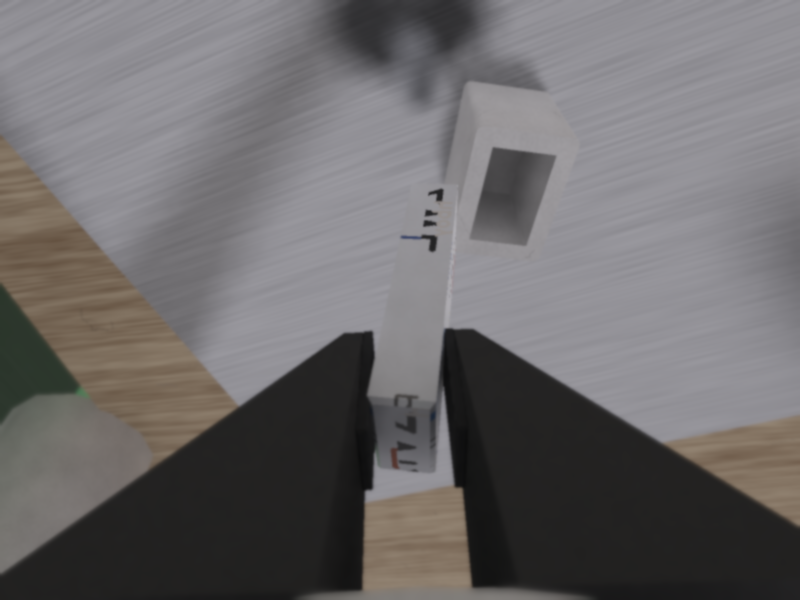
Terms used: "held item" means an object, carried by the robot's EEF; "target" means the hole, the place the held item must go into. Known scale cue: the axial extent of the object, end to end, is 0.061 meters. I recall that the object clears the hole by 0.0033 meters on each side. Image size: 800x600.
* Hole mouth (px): (510, 199)
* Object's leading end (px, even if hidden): (434, 220)
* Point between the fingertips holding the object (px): (409, 357)
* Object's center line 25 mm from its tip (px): (424, 290)
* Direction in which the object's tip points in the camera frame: [0.13, -0.70, 0.70]
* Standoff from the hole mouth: 18.3 mm
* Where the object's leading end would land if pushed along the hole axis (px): (431, 185)

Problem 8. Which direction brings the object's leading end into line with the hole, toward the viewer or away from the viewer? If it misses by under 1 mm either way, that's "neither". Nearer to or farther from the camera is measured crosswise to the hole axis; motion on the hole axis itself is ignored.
Away

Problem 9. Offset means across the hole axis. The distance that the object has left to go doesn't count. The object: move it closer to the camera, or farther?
Farther

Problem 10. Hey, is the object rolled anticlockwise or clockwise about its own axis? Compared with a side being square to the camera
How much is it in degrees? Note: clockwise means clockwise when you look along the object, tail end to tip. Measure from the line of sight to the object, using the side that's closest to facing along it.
Anticlockwise, 6.4°

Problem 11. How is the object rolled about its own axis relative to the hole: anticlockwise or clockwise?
Anticlockwise

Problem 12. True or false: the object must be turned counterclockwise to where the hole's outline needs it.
False

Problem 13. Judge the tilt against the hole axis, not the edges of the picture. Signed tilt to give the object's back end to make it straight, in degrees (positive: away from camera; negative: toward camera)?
-3.9°

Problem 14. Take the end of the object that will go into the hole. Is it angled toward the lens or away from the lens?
Toward the lens
